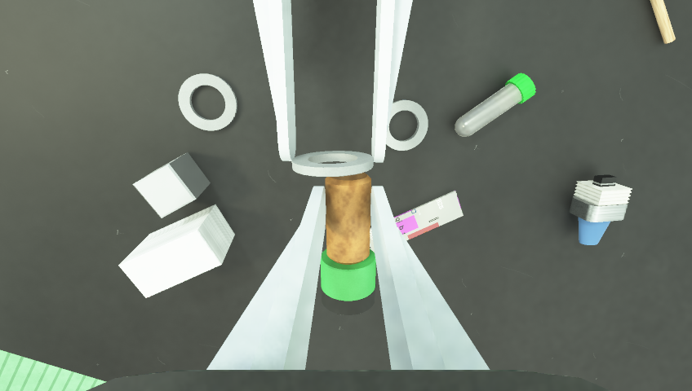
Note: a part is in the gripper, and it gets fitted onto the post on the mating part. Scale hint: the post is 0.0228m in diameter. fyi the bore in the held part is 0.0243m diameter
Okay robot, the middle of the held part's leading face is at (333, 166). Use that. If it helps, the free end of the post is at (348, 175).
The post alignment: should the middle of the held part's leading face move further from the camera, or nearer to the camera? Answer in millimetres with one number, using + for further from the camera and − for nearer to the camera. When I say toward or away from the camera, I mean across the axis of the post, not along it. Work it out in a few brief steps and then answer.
Leading end at (333, 166), post at (348, 175)
Gap along the axis ≈ 3.9 mm
Pushed straight on, it lands at (333, 174)
Its miss has a component of 0.9 px further from the camera
Scale that way ≈ 0.52 px/mm
Offset = 0.9 / 0.52 = 1.7 mm
Final answer: -1.7
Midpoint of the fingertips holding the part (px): (333, 160)
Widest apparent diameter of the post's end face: 38 px
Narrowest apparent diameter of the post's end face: 10 px
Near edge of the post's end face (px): (348, 180)
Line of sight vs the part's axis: 77°
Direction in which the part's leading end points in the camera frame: [0.02, 0.95, 0.32]
